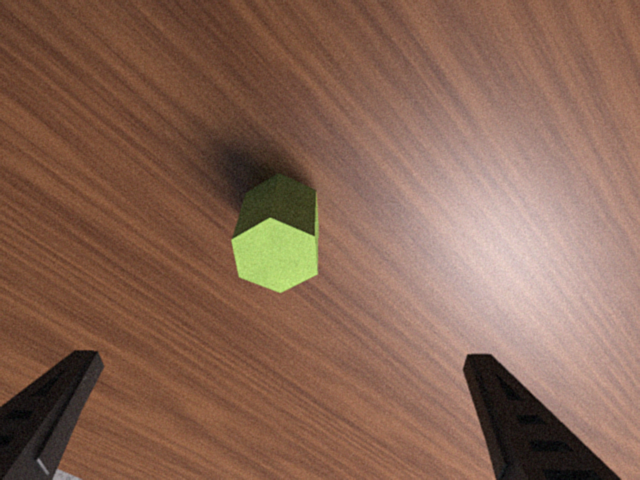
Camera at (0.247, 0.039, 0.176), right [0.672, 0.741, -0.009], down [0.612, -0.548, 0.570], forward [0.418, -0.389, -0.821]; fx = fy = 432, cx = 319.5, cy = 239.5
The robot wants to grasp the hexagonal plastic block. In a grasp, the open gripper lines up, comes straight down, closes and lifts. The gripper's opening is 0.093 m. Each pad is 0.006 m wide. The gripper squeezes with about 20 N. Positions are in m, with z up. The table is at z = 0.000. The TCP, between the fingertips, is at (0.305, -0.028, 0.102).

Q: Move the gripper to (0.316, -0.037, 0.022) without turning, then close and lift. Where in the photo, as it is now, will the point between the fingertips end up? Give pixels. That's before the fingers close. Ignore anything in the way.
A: (300, 232)

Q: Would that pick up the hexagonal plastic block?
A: Yes.

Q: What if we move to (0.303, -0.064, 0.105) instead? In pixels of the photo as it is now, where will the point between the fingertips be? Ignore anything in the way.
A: (185, 420)

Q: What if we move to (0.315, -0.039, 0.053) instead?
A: (291, 280)

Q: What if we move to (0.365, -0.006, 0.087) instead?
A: (464, 386)

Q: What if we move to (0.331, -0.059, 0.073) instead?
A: (277, 367)

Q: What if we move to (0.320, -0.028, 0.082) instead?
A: (322, 330)

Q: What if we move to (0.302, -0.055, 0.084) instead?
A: (218, 346)

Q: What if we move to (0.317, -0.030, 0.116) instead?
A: (306, 433)
